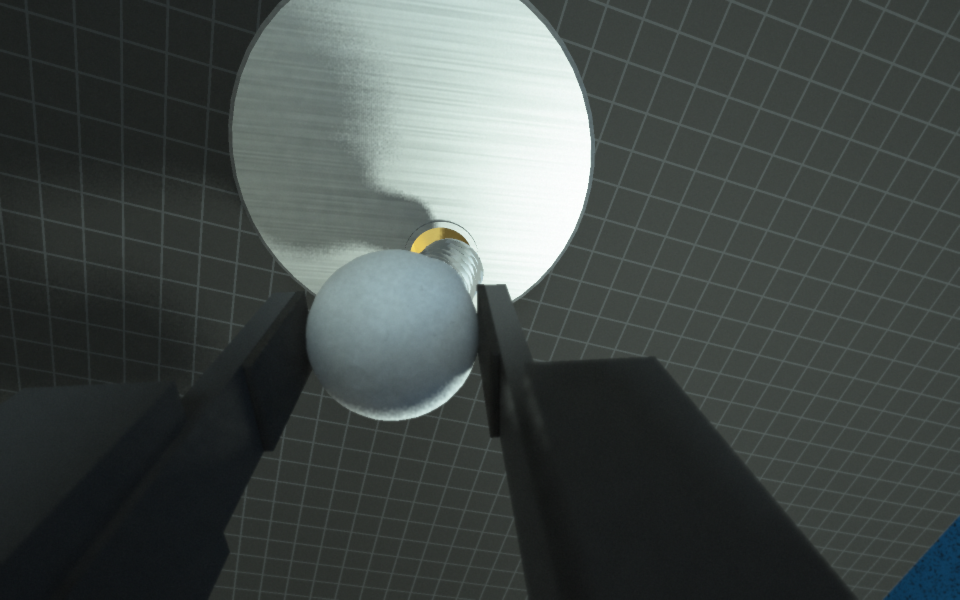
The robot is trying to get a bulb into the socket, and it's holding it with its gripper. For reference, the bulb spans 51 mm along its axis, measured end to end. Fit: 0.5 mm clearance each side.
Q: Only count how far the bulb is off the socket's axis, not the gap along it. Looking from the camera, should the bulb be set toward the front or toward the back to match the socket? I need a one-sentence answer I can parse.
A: It should be set toward the back.

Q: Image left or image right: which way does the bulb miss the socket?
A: Image right

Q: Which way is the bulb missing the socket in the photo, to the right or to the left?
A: It's missing it to the right.

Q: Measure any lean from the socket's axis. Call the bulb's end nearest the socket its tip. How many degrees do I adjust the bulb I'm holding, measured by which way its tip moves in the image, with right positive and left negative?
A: -17°

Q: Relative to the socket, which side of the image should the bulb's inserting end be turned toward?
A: Left

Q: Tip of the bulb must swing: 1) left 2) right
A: 1
